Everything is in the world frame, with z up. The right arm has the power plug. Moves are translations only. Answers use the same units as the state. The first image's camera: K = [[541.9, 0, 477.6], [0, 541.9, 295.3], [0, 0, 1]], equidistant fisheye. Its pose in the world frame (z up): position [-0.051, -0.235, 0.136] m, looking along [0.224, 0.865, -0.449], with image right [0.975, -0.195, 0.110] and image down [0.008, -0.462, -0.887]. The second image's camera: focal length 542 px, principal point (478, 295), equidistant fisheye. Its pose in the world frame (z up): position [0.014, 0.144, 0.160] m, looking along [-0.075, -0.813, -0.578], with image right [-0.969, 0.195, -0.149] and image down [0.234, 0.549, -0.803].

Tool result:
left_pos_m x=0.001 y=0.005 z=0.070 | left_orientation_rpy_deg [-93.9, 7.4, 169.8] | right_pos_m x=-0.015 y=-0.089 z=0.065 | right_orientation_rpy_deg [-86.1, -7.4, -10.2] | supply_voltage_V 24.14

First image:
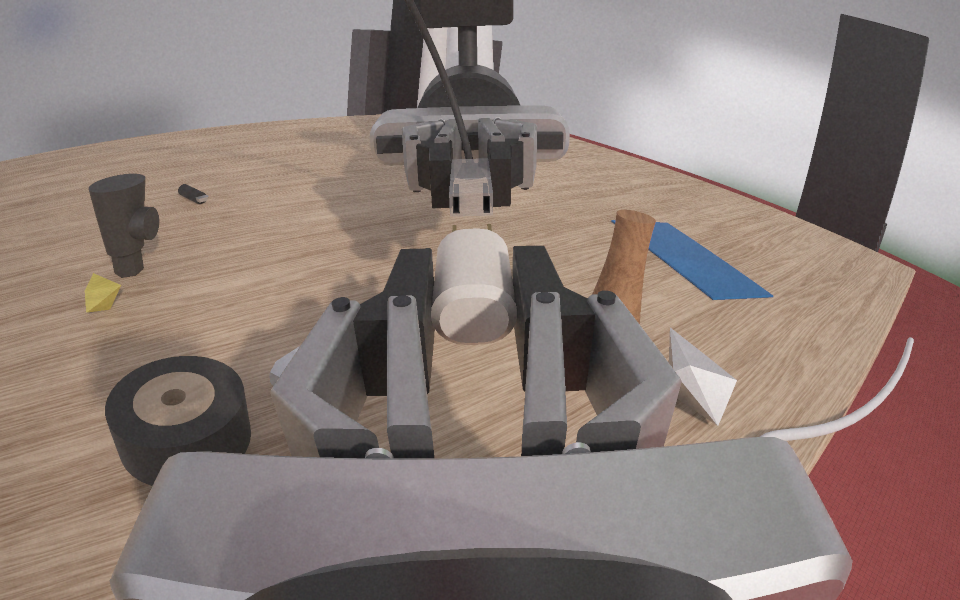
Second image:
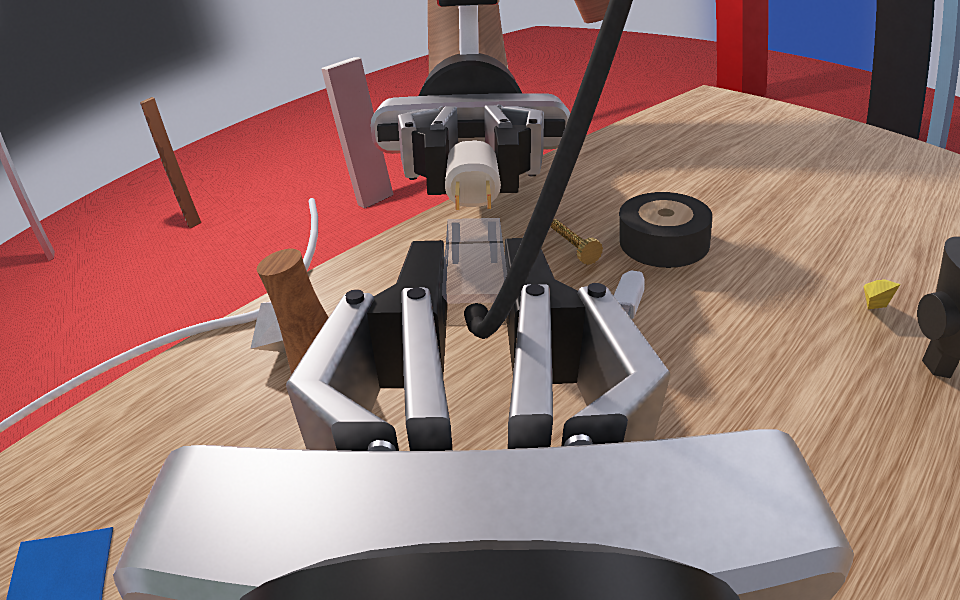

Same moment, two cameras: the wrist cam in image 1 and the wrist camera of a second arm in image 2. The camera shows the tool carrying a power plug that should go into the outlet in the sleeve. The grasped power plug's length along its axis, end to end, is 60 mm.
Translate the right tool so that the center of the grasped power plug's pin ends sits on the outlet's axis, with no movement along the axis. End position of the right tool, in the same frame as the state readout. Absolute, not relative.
x=-0.015 y=-0.089 z=0.065
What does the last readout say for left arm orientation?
[-93.9, 7.4, 169.8]
